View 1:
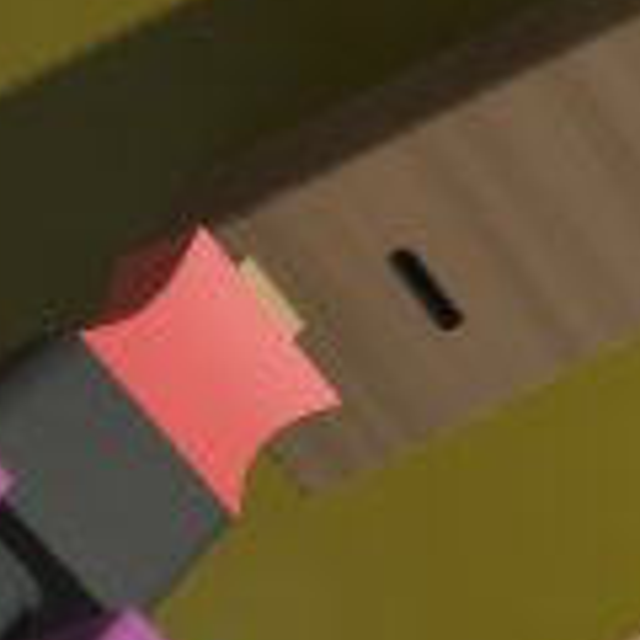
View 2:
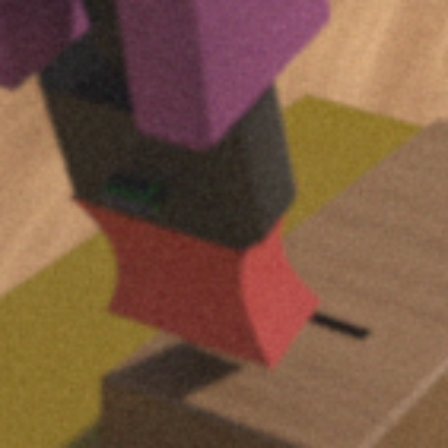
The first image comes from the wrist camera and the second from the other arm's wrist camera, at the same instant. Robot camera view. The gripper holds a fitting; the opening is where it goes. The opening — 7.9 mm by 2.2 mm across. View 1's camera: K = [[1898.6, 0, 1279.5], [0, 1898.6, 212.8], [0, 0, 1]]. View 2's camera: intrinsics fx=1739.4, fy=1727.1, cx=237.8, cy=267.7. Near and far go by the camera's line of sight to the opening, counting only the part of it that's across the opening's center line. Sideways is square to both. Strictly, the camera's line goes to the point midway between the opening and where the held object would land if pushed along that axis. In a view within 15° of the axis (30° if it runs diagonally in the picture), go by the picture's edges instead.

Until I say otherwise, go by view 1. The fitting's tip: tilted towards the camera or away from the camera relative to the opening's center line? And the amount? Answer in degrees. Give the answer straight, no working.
Towards, 16 degrees
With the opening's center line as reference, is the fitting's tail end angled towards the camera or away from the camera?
Away
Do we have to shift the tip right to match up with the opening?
Yes
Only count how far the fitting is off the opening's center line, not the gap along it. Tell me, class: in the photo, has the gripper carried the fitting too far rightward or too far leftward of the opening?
It has carried it too far leftward.
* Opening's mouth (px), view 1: [425, 289]
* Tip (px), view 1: [271, 293]
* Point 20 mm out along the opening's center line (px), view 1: [373, 411]
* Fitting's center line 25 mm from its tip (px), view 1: [63, 494]
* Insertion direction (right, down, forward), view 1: [-0.22, -0.39, 0.89]
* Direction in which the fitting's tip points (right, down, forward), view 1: [0.11, -0.51, 0.85]
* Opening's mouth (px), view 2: [330, 322]
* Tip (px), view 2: [222, 346]
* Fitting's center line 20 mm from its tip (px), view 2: [181, 185]
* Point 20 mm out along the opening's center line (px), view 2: [345, 124]
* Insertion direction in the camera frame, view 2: [-0.04, 0.87, 0.50]
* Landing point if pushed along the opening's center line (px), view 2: [222, 350]
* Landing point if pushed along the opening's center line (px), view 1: [272, 290]
